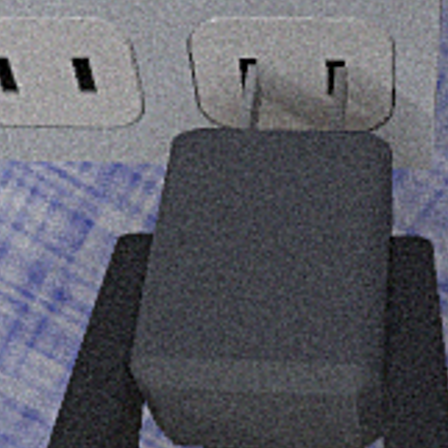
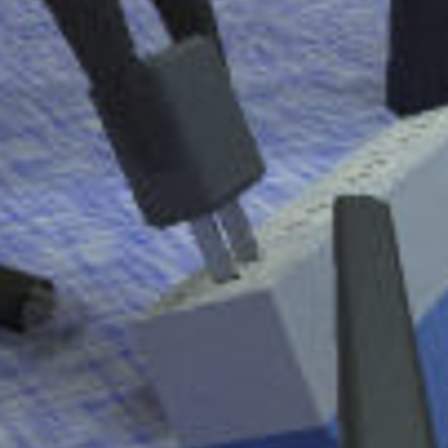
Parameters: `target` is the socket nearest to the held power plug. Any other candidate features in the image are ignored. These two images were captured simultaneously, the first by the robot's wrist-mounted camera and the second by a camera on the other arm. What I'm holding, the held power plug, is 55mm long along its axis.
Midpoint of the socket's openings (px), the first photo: (292, 77)
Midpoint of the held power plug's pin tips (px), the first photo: (298, 78)
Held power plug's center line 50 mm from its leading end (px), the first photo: (262, 387)
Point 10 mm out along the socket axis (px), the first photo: (287, 128)
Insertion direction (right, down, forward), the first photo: [0.00, -0.79, 0.61]
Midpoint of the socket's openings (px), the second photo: (240, 270)
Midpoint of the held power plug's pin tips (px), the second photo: (238, 269)
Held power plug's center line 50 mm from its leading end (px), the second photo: (155, 74)
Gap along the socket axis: 0.04 cm
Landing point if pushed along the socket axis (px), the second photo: (239, 271)
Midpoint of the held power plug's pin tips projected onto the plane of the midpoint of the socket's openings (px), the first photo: (298, 76)
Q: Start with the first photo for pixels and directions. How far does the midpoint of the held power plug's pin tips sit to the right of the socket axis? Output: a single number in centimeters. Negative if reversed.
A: 0.09
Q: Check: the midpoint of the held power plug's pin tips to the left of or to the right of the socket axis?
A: Right
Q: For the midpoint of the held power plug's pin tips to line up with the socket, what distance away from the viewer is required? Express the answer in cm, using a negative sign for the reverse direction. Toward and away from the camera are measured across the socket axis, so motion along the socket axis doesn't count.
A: 0.04
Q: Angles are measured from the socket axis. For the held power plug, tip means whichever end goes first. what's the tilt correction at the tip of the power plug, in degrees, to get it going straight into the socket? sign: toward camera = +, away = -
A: -2°
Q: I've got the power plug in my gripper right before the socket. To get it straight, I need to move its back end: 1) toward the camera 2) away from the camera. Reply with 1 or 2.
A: 1
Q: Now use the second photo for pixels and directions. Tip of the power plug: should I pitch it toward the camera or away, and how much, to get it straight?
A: Away, 2°
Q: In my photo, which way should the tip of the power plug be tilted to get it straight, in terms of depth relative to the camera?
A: Away from the camera
